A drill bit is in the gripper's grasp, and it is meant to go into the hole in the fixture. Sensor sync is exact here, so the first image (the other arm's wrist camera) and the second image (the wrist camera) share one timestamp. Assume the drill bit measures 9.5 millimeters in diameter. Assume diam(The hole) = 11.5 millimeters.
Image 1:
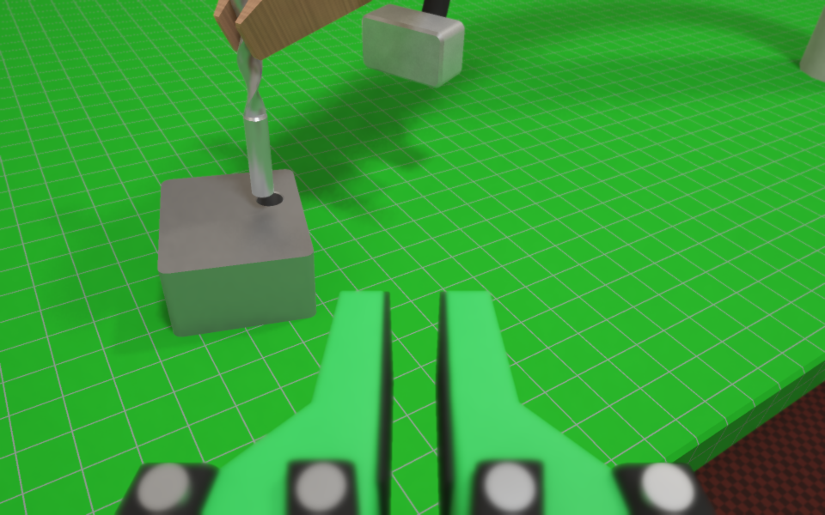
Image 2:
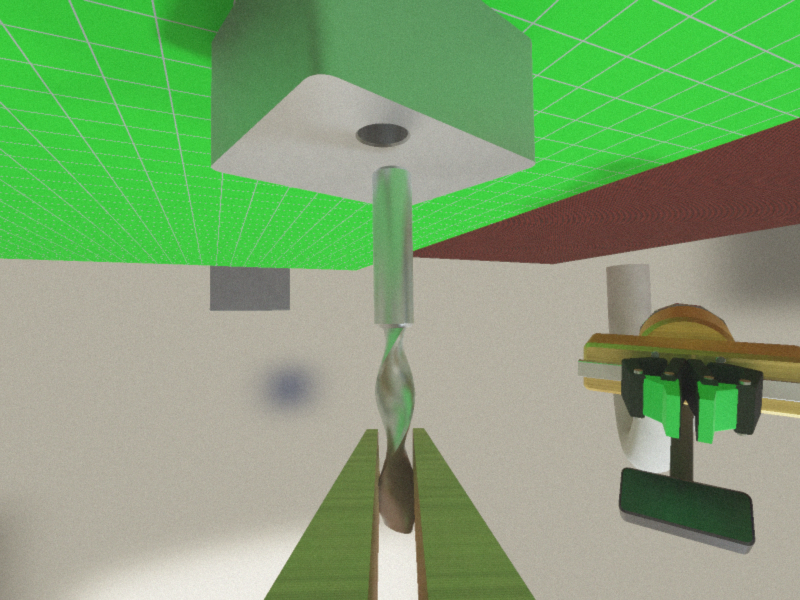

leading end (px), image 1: (263, 193)
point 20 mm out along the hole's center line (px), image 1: (266, 159)
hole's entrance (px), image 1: (269, 198)
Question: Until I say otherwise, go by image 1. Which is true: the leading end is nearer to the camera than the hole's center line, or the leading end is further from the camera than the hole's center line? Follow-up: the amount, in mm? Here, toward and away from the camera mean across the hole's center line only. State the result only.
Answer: nearer, 5.0 mm
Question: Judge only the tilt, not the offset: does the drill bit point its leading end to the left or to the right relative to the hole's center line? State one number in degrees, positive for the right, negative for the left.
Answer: 0.0
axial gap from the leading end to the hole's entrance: 6.2 mm
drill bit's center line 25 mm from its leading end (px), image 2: (393, 274)
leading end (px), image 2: (391, 171)
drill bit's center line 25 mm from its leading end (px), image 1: (257, 141)
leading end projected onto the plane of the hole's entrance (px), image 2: (391, 145)
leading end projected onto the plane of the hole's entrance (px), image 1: (264, 205)
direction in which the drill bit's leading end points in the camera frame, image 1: [-0.06, 0.78, 0.62]
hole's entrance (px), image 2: (382, 136)
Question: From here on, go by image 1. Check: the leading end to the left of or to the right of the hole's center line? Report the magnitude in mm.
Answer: left, 2.7 mm
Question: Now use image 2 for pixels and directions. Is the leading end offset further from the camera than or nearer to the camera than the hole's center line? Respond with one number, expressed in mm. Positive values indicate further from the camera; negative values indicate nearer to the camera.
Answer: +5.4
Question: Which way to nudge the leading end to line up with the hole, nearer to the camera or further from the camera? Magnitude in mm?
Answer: nearer, 5.4 mm
